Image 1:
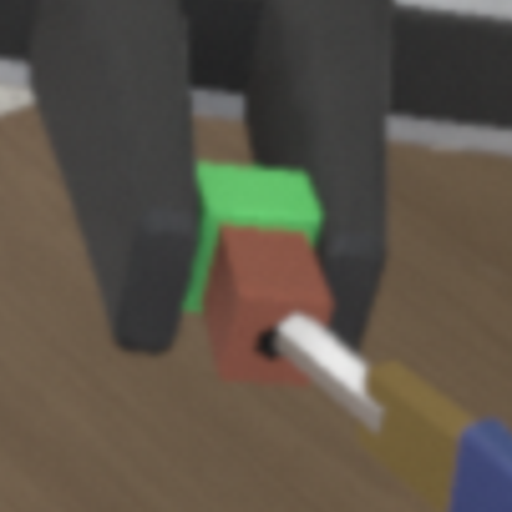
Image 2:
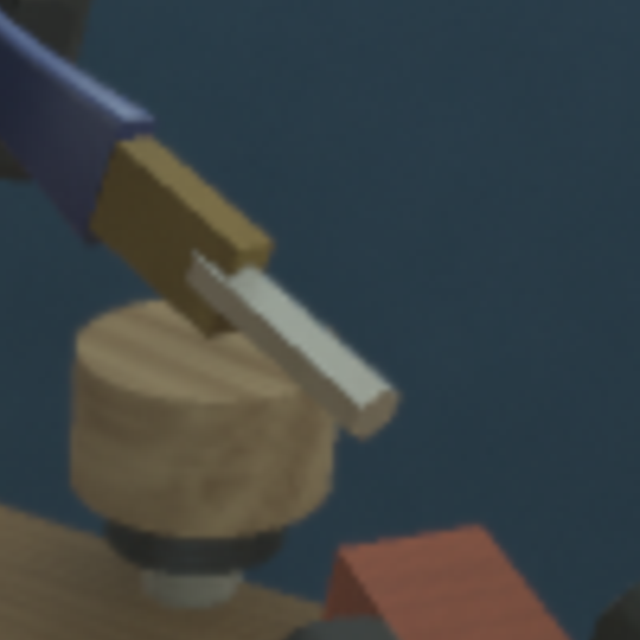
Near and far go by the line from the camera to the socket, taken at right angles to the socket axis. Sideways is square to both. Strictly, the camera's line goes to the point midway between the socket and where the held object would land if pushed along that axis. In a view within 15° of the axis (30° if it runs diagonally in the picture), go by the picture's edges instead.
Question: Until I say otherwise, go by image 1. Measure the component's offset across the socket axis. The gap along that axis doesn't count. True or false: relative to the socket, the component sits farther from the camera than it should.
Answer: False

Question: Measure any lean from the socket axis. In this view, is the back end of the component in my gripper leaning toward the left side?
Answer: No

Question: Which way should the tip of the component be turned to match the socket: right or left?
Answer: Right

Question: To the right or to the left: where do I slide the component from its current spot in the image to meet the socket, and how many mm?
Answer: To the left, 1.7 mm

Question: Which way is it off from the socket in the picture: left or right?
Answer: Right

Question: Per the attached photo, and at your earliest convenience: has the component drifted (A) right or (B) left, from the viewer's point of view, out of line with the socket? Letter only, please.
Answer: A
